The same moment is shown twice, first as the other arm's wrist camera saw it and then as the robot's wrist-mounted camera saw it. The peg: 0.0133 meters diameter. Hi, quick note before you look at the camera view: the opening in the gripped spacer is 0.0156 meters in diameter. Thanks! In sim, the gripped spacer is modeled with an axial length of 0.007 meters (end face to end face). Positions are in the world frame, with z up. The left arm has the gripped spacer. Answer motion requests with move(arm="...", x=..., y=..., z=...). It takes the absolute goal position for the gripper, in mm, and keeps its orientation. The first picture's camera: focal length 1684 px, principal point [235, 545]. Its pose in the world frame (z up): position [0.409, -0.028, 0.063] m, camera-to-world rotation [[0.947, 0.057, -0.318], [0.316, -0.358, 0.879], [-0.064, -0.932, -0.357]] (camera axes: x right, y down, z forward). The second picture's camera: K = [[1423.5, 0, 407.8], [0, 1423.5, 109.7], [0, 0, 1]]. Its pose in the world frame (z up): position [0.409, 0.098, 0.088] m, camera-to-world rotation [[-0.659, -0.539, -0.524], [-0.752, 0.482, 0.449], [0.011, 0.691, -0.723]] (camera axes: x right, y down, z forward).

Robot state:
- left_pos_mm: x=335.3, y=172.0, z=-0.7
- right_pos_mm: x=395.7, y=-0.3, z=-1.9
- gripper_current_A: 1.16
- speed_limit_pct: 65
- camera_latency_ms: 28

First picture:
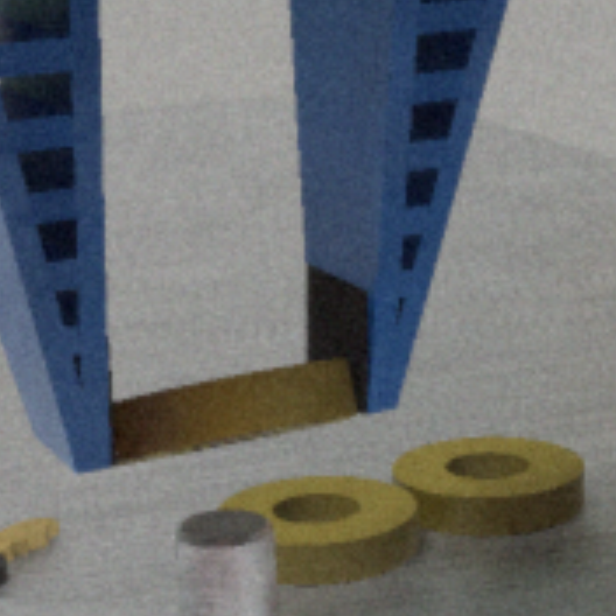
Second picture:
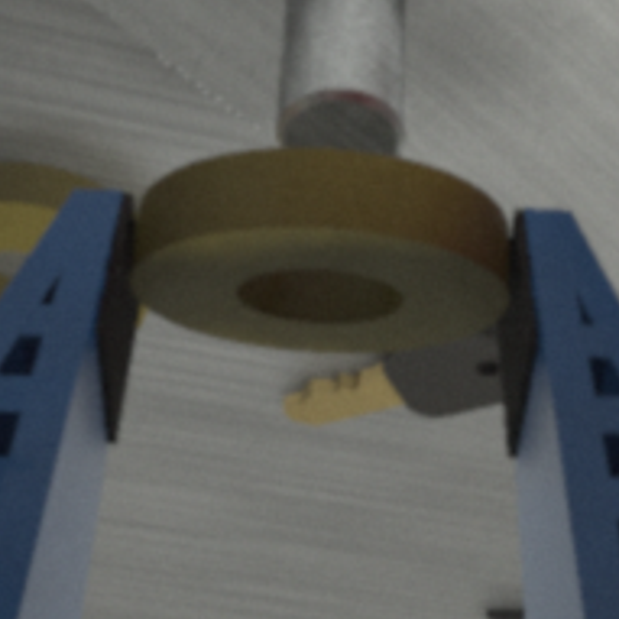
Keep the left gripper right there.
move(arm="left", x=335.3, y=172.0, z=-0.7)
